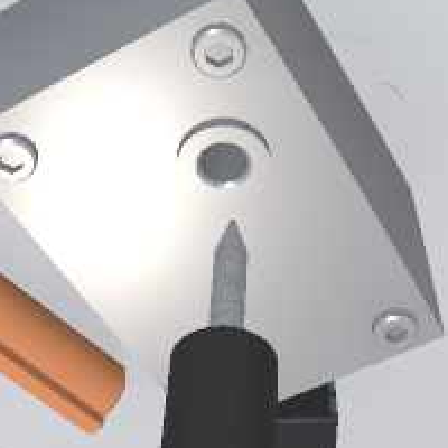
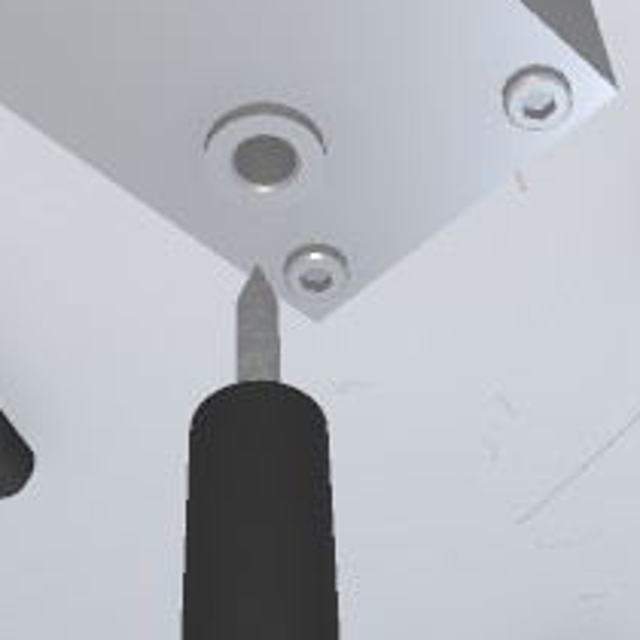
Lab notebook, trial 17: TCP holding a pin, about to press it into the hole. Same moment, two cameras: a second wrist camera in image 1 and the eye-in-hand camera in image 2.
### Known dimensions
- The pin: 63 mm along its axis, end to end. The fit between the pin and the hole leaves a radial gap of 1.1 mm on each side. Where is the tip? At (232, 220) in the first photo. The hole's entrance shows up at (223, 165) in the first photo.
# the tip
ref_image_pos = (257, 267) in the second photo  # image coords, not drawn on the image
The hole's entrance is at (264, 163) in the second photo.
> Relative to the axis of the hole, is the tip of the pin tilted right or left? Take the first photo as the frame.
Right
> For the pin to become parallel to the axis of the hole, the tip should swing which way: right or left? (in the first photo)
Left
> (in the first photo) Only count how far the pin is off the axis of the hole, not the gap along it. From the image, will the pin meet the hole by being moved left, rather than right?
Yes
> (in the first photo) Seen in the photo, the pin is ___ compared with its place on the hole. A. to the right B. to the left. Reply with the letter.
A
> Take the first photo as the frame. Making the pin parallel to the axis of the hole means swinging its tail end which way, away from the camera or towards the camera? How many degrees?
4° towards
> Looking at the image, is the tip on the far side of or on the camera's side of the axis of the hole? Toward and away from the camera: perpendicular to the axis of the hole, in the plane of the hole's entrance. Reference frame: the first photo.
Camera's side
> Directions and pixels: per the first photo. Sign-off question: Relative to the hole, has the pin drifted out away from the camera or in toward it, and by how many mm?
In toward the camera, 1.3 mm
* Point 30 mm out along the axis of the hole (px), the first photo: (225, 335)
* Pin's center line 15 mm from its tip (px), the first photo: (226, 318)
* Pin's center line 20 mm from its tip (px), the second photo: (258, 423)
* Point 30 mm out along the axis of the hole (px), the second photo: (258, 400)
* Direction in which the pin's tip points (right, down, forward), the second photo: [0.03, -0.59, 0.81]
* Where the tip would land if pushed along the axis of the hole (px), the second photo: (259, 176)
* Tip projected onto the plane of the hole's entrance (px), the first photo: (231, 156)
